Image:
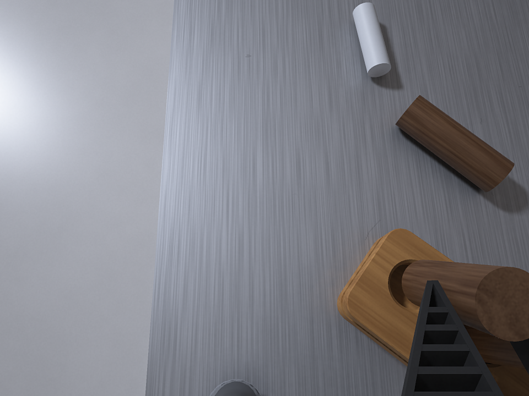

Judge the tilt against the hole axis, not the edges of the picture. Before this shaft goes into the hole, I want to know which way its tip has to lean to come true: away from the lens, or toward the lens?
Toward the lens
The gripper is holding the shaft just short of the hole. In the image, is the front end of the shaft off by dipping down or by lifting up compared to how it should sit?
up
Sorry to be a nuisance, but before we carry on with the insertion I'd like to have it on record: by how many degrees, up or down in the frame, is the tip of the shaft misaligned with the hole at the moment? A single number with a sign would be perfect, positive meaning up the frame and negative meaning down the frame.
+10°
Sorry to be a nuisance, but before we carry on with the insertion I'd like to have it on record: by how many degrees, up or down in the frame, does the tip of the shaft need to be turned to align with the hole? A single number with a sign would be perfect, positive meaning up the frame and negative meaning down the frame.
-10°
